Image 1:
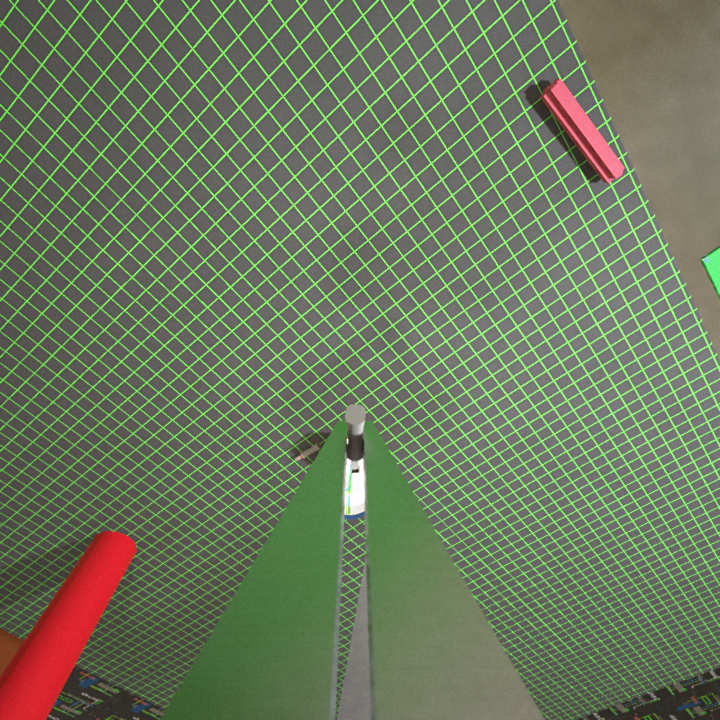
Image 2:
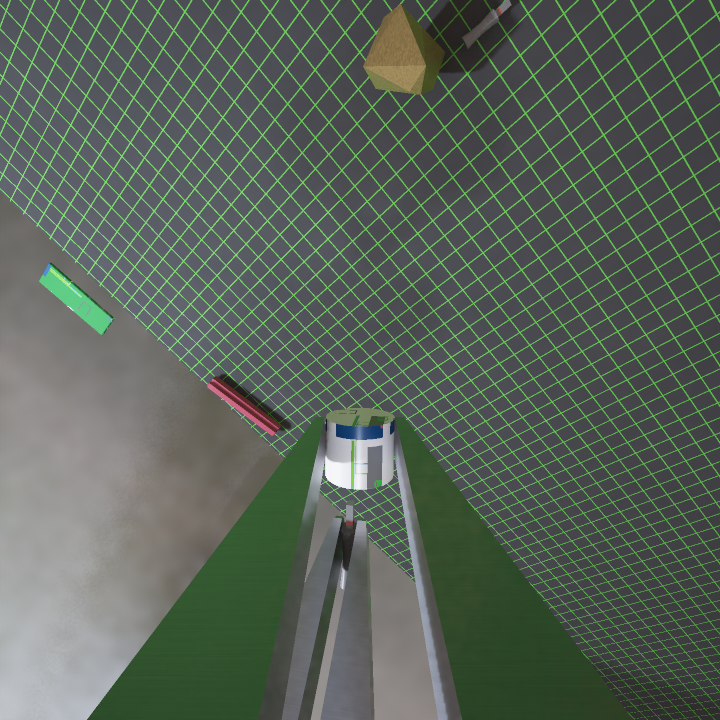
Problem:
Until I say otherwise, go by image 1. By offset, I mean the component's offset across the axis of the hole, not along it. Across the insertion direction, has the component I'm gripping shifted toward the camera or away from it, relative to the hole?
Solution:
It has shifted toward the camera.
